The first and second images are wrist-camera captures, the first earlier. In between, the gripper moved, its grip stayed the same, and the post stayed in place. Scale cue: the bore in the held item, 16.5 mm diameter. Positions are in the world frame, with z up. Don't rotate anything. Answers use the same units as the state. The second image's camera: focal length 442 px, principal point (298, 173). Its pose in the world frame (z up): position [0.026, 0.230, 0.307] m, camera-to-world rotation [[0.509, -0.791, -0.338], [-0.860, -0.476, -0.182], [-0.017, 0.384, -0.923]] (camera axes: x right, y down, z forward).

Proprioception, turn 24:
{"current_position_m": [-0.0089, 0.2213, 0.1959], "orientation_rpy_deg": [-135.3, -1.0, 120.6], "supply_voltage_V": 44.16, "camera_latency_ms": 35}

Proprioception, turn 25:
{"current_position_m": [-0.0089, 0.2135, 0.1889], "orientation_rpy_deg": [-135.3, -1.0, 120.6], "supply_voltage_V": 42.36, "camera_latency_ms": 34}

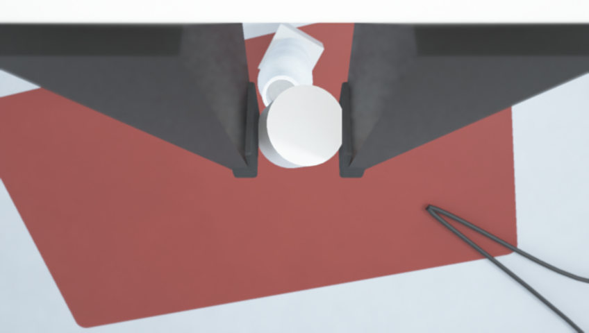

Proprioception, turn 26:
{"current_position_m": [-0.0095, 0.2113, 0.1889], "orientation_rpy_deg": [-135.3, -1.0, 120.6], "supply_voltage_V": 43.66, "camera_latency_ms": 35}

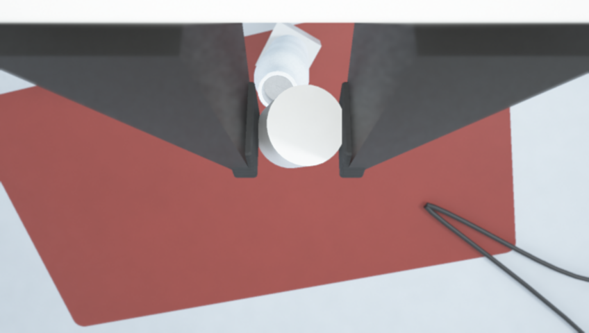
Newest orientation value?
[-135.3, -1.0, 120.6]
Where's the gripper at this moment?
[-0.0095, 0.2113, 0.1889]
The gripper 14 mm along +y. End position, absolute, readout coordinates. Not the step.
[-0.0095, 0.2253, 0.1889]
